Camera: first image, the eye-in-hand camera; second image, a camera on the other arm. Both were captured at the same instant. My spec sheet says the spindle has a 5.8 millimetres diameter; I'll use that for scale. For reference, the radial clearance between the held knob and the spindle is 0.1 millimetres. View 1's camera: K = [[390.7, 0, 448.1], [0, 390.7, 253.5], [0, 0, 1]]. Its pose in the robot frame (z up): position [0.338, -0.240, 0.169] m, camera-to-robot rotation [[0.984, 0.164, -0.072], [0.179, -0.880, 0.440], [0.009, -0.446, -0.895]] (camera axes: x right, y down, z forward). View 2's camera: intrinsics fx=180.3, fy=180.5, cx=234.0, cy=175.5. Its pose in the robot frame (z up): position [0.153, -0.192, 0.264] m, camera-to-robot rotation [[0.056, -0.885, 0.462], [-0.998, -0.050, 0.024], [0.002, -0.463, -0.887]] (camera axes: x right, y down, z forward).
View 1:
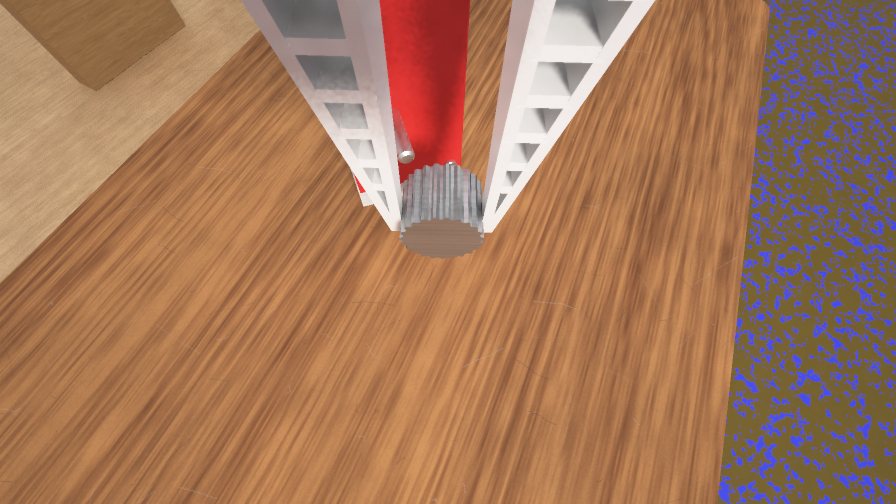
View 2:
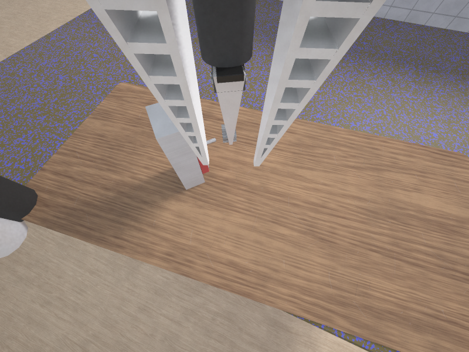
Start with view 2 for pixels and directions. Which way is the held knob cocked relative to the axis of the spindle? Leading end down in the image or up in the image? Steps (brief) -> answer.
Leading end at (222, 133)
10 mm back along its center line: (229, 133)
If it were straight, that would be at (228, 131)
The difference has a component of 1.7 px down in the image
At about 0.72 px/mm, that's 1.7 / 0.72 = 2.4 mm
Its tail end leans asin(2.4 / 10) = 14° that way, so its leading end points up in the image
Answer: up
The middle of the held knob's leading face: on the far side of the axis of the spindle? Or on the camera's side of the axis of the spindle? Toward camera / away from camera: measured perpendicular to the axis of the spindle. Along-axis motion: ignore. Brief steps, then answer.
View 2: leading end at (222, 133), spindle at (215, 139)
View 1: leading end at (442, 189), spindle at (407, 159)
Let g be the gap along the axis, d the offset away from view 2's camera, and s the offset downward in view 2
s ≈ -4.7 mm
In view 2 it looks 11.6 mm out along the axis: 0.98 g - 0.17 d = 11.6
In view 1 it looks 12.5 mm out along the axis: 0.77 g + 0.55 d + 0.33 s = 12.5
Solving: g = 13.1 mm, d = 7.2 mm
Answer: far side
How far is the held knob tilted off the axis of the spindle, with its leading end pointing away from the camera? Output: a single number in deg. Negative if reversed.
+12
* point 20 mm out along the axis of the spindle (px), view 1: (424, 207)
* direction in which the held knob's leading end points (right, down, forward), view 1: [0.01, -0.89, 0.46]
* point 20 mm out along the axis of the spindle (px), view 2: (229, 134)
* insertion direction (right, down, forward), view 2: [-0.91, 0.37, -0.20]
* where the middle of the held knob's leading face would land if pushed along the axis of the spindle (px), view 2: (213, 136)
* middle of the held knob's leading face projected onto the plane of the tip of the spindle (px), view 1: (431, 159)
